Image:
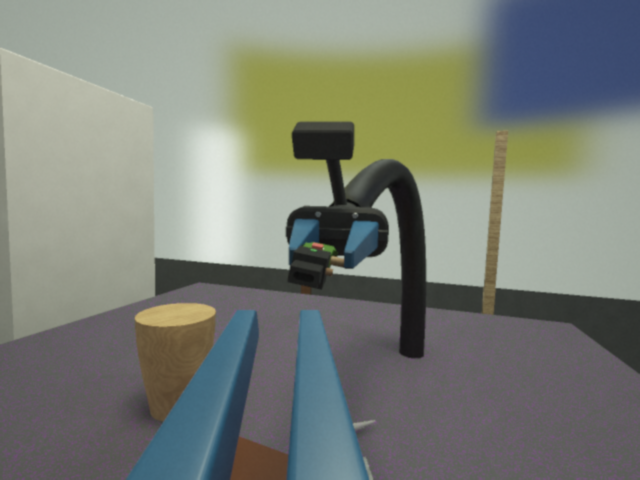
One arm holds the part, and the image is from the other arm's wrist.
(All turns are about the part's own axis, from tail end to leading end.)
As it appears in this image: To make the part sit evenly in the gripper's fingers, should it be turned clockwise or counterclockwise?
counterclockwise

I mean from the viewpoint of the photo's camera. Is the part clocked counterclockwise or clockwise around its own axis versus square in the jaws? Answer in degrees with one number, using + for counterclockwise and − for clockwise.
-9.0

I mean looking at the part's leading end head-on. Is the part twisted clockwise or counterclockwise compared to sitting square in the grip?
clockwise
